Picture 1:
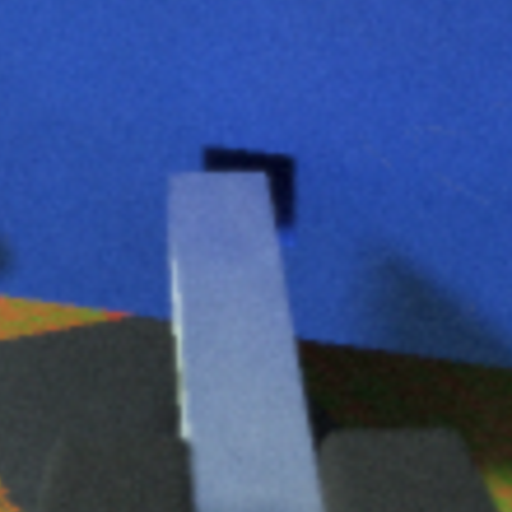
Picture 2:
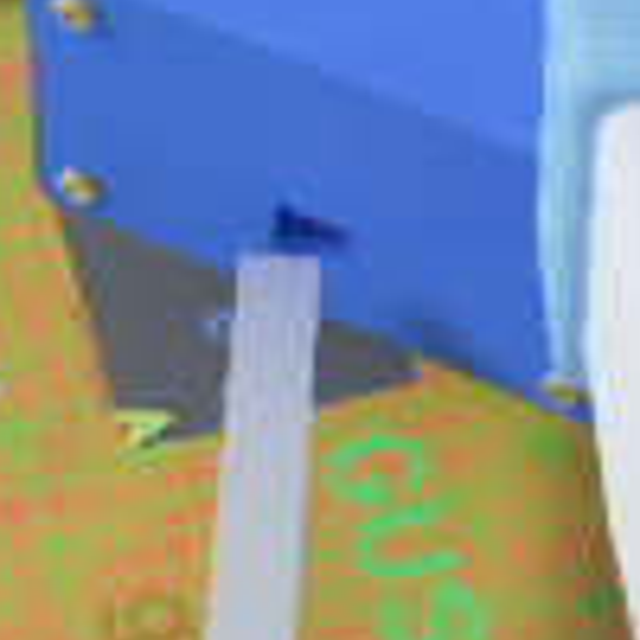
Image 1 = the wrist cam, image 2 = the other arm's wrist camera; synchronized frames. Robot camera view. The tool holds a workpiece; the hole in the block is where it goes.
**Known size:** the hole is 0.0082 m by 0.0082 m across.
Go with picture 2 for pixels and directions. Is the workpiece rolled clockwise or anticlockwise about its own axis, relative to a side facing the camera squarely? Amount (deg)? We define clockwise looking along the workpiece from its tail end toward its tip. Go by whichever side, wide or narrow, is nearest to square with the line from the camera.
Unclear from this view: probably between 15.0° clockwise and 22.0° anticlockwise. A closer look or another angle would help.
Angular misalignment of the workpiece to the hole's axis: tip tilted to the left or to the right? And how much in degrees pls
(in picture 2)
Left, 20.8°
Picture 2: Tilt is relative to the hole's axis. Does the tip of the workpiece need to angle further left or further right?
Further right
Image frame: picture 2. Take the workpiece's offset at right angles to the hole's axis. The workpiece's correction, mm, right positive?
1.0 mm
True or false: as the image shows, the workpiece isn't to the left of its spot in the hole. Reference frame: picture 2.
False
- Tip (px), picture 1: (217, 216)
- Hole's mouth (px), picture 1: (249, 195)
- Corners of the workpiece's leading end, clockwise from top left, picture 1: (169, 173), (265, 171), (265, 259), (170, 261)
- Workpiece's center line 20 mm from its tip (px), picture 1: (229, 320)
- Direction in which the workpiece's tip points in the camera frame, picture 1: [0.00, -0.35, 0.94]
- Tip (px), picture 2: (278, 277)
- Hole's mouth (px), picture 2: (310, 241)
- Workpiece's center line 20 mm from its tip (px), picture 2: (264, 456)
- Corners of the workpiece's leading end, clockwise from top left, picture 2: (240, 253), (320, 260), (316, 301), (237, 295)
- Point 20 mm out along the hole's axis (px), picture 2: (224, 396)
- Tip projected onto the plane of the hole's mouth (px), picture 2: (301, 237)
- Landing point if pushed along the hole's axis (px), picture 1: (238, 193)
